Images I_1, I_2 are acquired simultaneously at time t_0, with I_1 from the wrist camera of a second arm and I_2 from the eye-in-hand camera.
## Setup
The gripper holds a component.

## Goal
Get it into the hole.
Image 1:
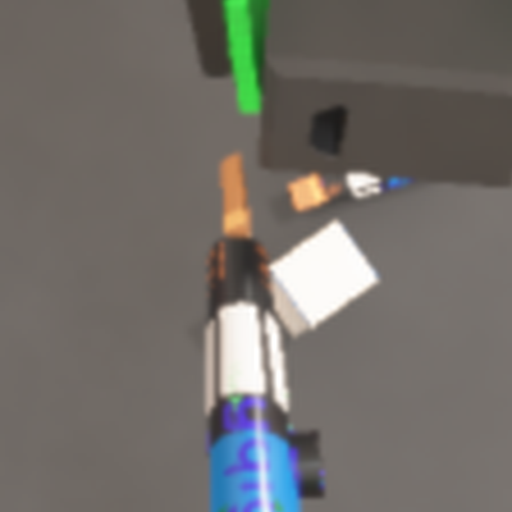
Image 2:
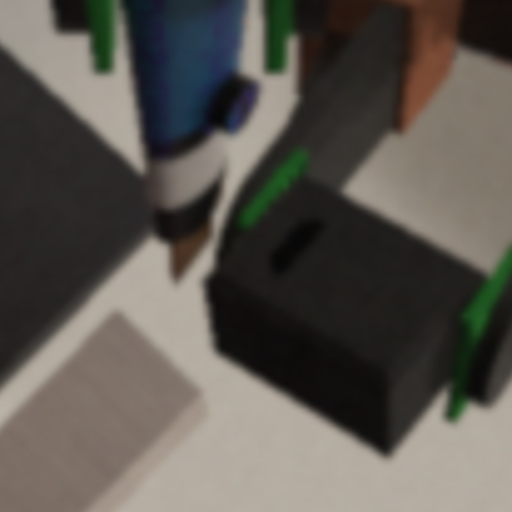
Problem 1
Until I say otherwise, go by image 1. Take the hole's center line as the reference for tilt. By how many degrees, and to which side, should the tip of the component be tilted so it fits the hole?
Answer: 6° to the right
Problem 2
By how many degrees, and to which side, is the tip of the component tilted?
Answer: 6° to the left
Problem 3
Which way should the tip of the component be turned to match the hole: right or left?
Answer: Right
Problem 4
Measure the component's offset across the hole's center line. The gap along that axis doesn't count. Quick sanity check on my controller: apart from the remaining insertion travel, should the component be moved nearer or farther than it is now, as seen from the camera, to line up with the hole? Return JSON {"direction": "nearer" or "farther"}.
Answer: {"direction": "nearer"}
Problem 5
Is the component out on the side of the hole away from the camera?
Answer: Yes
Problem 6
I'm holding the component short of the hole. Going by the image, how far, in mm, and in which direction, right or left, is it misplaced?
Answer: 8.2 mm, left
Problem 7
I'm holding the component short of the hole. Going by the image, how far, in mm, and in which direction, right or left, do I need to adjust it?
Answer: 8.2 mm, right
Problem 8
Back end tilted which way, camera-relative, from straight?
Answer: Toward the camera.
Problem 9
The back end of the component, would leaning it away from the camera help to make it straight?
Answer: Yes
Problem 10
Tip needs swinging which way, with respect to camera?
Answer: Toward the camera.
